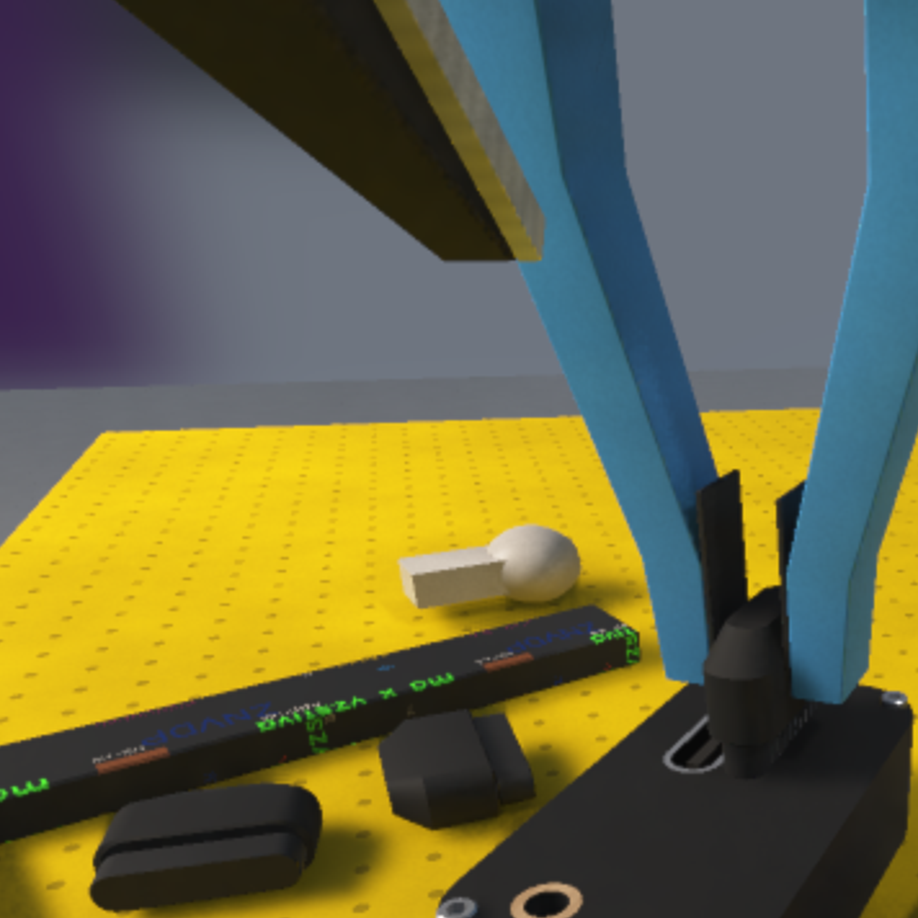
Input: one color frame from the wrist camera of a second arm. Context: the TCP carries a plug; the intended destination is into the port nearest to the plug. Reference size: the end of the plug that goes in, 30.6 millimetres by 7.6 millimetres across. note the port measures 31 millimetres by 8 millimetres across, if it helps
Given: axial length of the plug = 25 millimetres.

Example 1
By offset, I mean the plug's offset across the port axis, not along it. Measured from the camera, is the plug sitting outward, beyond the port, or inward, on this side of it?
Inward

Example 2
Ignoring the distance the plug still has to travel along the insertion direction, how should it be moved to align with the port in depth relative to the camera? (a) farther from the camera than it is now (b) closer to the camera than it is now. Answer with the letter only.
a

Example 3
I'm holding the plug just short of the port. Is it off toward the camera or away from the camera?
It's off toward the camera.

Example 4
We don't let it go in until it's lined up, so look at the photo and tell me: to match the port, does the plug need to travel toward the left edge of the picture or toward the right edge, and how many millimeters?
Toward the left edge, 9 mm

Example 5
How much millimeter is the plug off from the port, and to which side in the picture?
9 mm to the right

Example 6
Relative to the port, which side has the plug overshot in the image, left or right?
Right

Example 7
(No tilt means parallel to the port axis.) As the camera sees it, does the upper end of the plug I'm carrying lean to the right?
No

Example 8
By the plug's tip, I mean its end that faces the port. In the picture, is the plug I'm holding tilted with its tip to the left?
No
